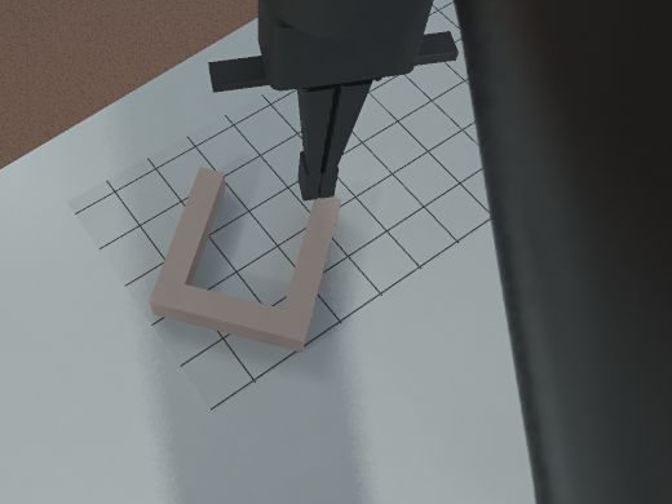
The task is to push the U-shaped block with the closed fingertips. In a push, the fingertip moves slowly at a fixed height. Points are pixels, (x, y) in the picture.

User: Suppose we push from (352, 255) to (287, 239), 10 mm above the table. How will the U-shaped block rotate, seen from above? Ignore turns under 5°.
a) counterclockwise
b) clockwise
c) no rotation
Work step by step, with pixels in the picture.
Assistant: In the picture, it goes mostly left.
The center of mass is at (244, 269).
The push's line passes above the center of mass.
Pushing left, above the center of mass, turns it counterclockwise.
Answer: a
